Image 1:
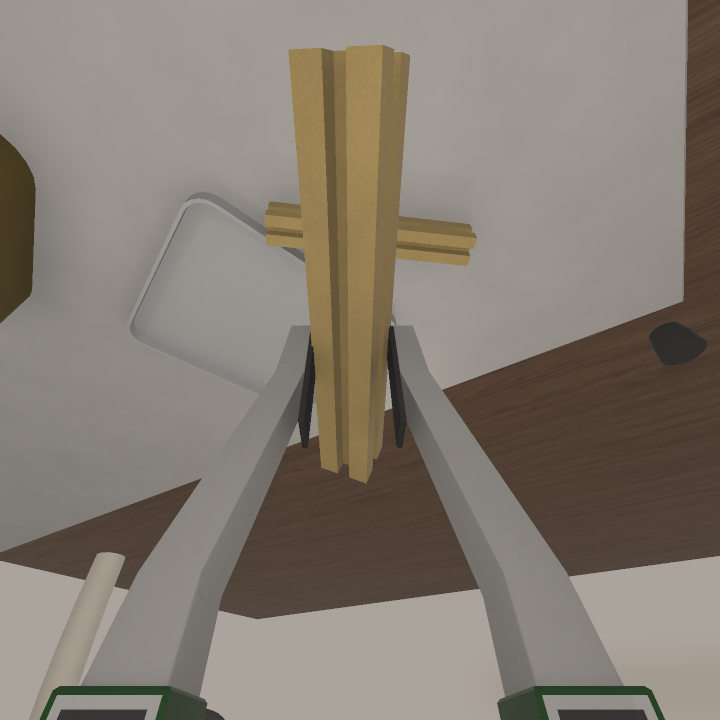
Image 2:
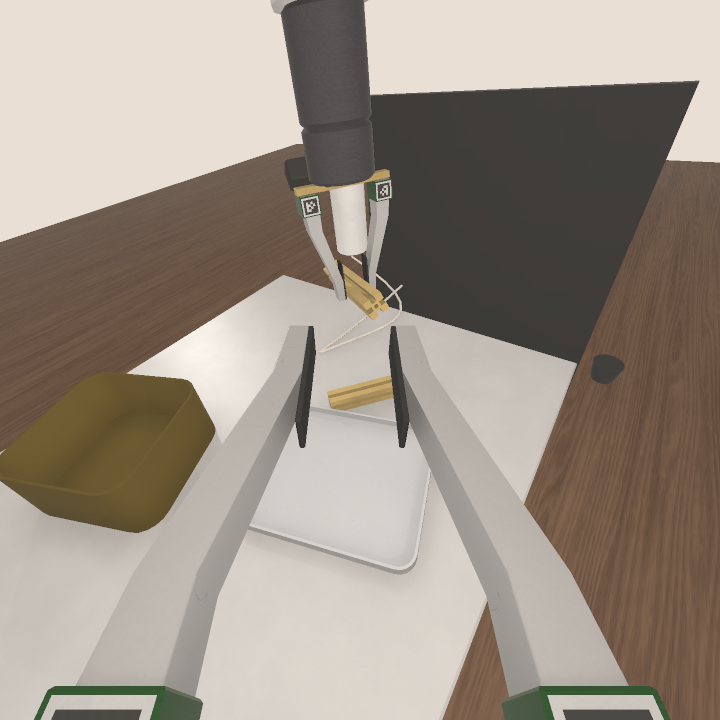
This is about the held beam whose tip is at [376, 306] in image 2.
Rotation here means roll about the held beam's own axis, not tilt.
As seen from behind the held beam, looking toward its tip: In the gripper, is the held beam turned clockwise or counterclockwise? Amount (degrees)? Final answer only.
22° clockwise
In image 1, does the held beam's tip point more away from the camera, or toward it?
away
